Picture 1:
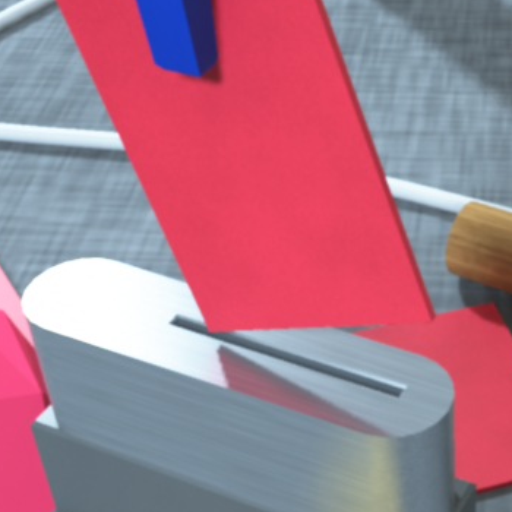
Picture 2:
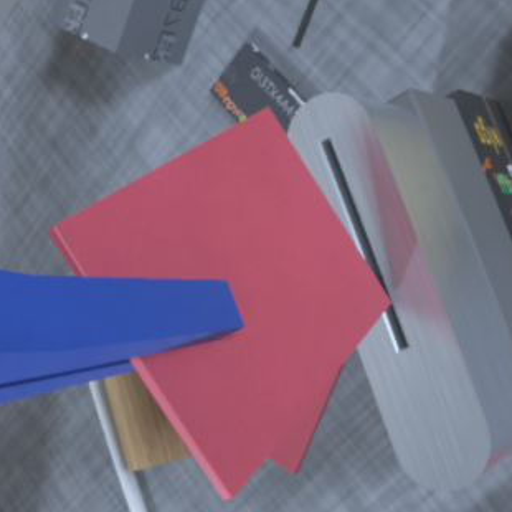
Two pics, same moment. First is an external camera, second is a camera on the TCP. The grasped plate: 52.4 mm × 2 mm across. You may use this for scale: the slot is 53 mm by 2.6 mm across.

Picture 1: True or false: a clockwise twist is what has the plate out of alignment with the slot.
False
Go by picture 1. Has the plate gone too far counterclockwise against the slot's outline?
Yes
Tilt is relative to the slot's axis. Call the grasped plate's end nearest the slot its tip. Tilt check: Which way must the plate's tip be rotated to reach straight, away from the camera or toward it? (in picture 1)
The tip must be rotated 14° away from the camera.
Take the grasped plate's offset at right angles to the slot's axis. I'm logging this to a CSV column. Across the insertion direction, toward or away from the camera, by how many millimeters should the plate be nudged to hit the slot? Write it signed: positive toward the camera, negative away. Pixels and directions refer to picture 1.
-5.1
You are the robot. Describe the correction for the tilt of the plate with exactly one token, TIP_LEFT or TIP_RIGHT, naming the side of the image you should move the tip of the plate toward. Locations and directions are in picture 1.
TIP_LEFT
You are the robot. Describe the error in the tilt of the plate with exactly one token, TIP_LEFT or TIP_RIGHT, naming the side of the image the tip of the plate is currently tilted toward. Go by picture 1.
TIP_RIGHT
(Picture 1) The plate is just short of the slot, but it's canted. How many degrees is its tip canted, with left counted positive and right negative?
-15°
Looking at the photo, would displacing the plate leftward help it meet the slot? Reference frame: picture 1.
Yes
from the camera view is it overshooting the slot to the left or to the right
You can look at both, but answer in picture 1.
to the right
